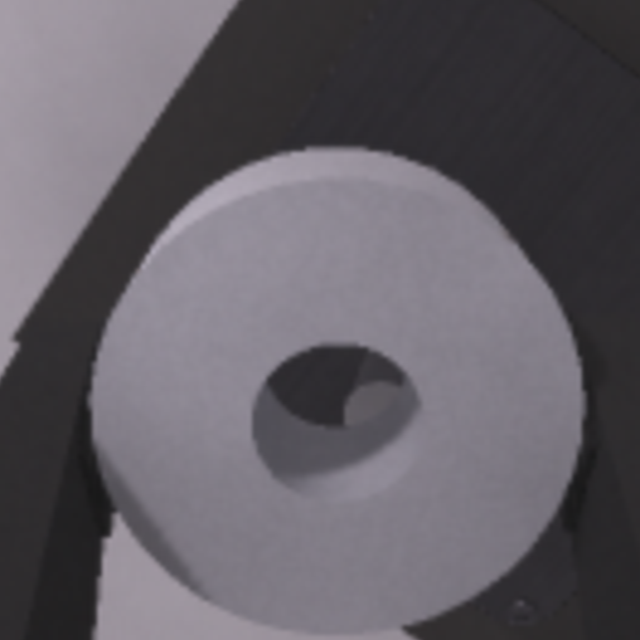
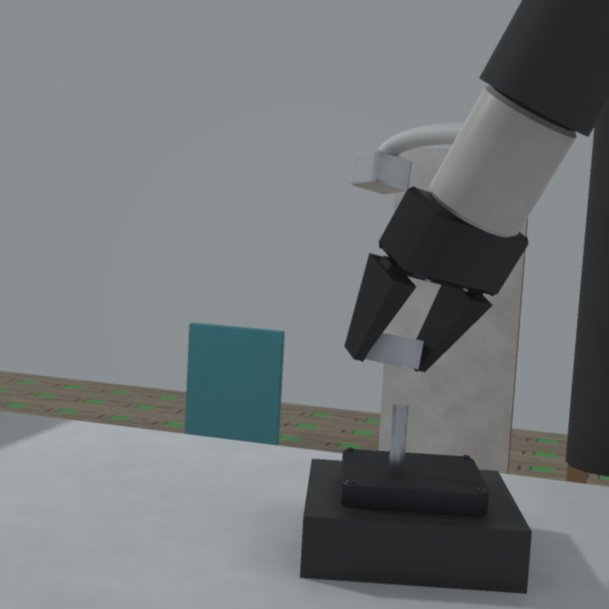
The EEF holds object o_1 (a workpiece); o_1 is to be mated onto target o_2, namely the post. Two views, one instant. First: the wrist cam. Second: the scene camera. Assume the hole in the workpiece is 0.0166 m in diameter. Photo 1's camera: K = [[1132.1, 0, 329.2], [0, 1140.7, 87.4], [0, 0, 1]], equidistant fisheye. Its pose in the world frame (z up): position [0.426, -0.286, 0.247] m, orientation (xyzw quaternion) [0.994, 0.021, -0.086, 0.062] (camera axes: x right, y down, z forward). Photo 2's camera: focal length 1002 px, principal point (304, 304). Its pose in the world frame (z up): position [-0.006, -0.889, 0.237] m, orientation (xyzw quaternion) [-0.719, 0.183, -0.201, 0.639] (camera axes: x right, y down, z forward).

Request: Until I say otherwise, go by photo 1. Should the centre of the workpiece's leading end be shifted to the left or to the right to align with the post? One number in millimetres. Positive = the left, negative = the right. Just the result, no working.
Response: -8.0

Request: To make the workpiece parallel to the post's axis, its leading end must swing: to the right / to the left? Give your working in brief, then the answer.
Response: Leading end at (335, 359)
10 mm back along its center line: (336, 389)
If it were straight, that would be at (319, 392)
The difference has a component of 15.3 px to the right
At about 9.59 px/mm, that's 15.3 / 9.59 = 1.6 mm
Its rear end leans asin(1.6 / 10) = 9° that way, so its leading end points to the left
=> Right

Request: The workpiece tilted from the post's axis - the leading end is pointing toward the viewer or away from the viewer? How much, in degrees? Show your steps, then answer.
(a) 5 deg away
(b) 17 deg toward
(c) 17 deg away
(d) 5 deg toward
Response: Leading end at (335, 359)
10 mm back along its center line: (336, 389)
If it were straight, that would be at (319, 392)
The difference has a component of 8.0 px toward the viewer
At about 8.71 px/mm, that's 8.0 / 8.71 = 0.9 mm
Its rear end leans asin(0.9 / 10) = 5° that way, so its leading end points away from the viewer
=> a

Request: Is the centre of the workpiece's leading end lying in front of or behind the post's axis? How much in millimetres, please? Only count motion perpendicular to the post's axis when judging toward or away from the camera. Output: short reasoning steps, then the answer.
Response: Photo 1: leading end at (335, 359), post at (381, 417)
Photo 2: leading end at (384, 362), post at (400, 404)
Let g be the gap along the axis, d the offset away from photo 1's camera, and s the offset to the right in photo 1
s ≈ -8.0 mm
In photo 1 it looks -4.6 mm out along the axis: 0.42 g + 0.91 d + 0.05 s = -4.6
In photo 2 it looks 28.0 mm out along the axis: 0.98 g - 0.18 d + 0.07 s = 28.0
Solving: g = 26.1 mm, d = -16.7 mm
=> In front, 16.7 mm
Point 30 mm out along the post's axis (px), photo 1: (346, 519)
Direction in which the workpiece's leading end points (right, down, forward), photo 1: [-0.01, -0.09, 1.00]
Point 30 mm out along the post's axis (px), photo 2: (403, 361)
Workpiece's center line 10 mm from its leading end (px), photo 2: (387, 348)
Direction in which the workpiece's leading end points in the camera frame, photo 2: [-0.19, 0.98, -0.03]
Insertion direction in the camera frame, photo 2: [-0.05, 0.99, 0.10]
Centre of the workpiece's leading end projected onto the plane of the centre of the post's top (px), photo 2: (382, 399)
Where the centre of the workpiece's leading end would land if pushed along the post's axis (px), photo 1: (368, 291)
